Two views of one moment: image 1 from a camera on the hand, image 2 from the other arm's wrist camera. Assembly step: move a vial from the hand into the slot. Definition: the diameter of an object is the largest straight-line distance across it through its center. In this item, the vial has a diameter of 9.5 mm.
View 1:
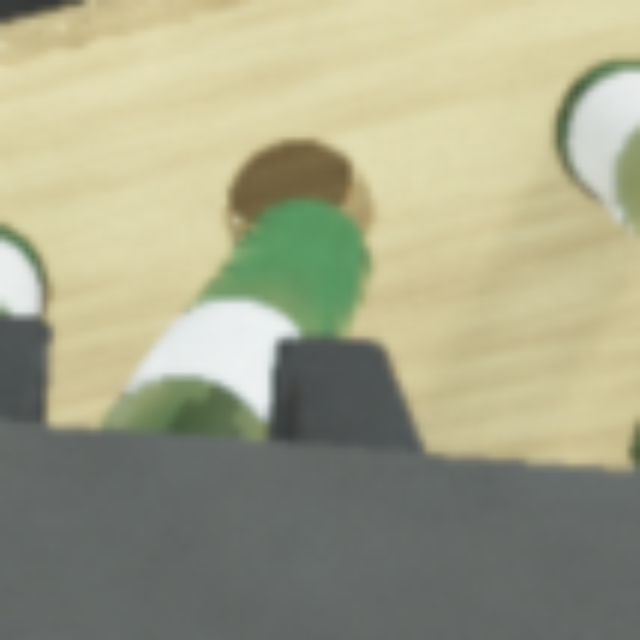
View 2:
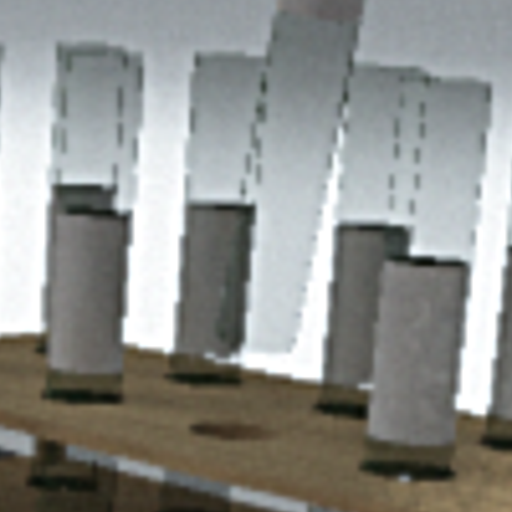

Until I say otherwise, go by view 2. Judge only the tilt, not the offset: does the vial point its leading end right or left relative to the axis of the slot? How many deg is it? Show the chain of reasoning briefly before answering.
Leading end at (255, 343)
30 mm back along its center line: (302, 94)
If it were straight, that would be at (276, 88)
The difference has a component of 26.3 px right
At about 8.77 px/mm, that's 26.3 / 8.77 = 3.0 mm
Its rear end leans asin(3.0 / 30) = 6° that way, so its leading end points left
Answer: 6° left
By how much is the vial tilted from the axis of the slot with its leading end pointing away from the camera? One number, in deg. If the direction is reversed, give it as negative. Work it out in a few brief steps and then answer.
If it were straight, the vial would be seen about 81° from end-on
It's seen about 74° from end-on
Its rear end leans 81 - 74 = 7° toward the camera, so its leading end points away from the camera
Answer: 7
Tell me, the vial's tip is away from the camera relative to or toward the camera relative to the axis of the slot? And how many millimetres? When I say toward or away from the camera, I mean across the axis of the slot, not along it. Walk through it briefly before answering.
Leading end at (255, 343), slot at (234, 431)
Gap along the axis ≈ 10.7 mm
Pushed straight in, it lands at (247, 430)
Its miss has a component of 1.9 px away from the camera
Scale that way ≈ 1.6 px/mm
Offset = 1.9 / 1.6 = 1.2 mm
Answer: 1.2 mm away
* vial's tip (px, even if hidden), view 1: (305, 263)
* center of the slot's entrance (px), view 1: (298, 212)
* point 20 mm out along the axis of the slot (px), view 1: (313, 259)
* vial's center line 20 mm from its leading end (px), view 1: (272, 319)
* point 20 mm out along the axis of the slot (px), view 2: (248, 265)
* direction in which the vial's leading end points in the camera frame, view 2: [-0.12, 0.92, 0.36]
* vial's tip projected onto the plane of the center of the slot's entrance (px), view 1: (298, 238)
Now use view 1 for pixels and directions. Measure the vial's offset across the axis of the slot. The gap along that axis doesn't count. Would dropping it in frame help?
No
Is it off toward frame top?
No
